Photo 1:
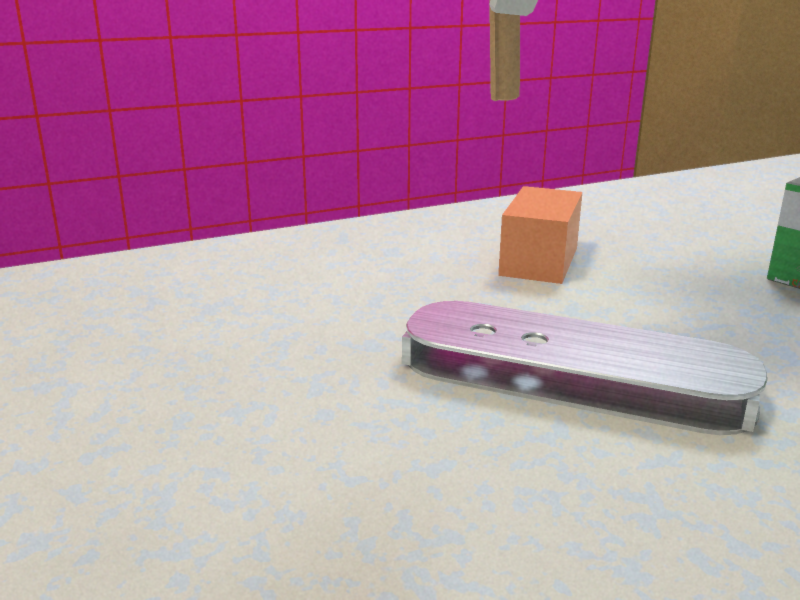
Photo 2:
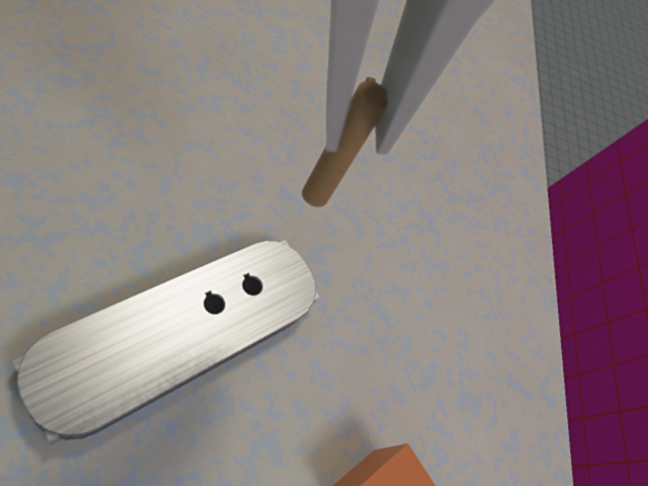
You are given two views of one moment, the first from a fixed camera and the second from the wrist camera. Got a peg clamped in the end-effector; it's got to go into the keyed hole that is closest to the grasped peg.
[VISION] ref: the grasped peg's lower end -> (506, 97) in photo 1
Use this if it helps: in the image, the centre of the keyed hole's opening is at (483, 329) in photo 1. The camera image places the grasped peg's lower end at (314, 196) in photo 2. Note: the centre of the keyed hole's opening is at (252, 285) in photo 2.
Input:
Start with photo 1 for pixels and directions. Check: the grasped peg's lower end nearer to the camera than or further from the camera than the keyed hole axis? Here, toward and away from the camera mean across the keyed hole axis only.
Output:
nearer

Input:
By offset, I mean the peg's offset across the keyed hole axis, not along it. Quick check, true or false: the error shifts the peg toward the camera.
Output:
True

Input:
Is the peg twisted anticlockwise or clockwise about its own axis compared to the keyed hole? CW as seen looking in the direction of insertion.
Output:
clockwise

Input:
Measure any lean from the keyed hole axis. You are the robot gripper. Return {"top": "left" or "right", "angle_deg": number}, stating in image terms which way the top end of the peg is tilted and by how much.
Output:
{"top": "left", "angle_deg": 4}

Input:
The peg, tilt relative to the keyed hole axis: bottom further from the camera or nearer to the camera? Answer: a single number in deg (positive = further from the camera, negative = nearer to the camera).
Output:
5
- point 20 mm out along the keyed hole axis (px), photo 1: (486, 271)
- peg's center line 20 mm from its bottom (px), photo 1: (505, 23)
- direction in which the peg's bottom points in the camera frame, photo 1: [0.07, 0.88, 0.47]
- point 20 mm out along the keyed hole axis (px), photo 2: (267, 266)
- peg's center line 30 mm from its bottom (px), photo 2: (359, 119)
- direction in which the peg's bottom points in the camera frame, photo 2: [-0.34, 0.52, 0.79]
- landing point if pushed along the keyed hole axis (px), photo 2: (246, 289)
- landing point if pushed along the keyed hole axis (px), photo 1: (492, 330)
